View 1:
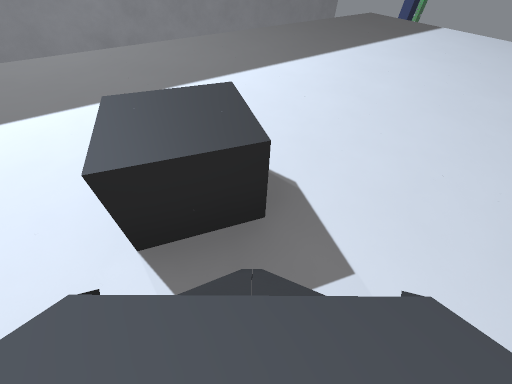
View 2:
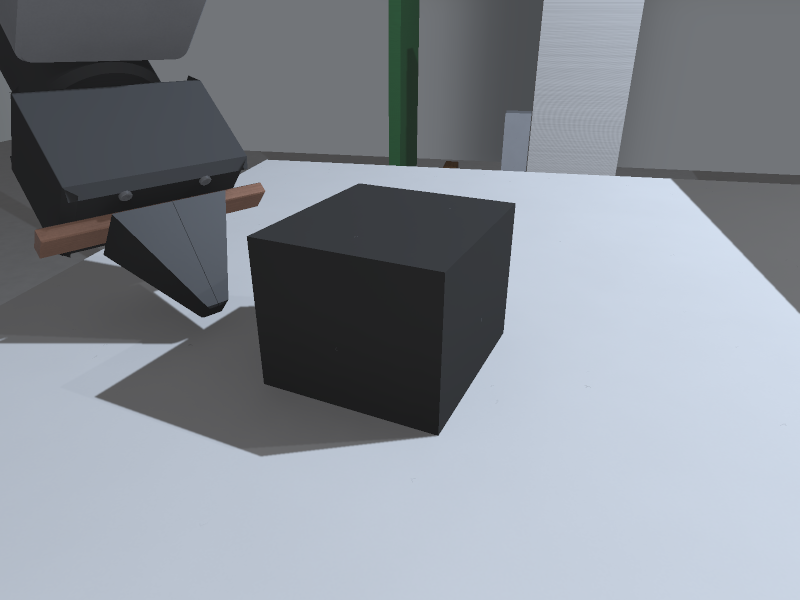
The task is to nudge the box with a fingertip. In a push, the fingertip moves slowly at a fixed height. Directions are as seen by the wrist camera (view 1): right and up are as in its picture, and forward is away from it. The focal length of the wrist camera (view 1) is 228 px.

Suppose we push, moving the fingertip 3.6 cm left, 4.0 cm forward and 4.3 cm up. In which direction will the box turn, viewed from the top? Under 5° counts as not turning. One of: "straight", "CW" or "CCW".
straight
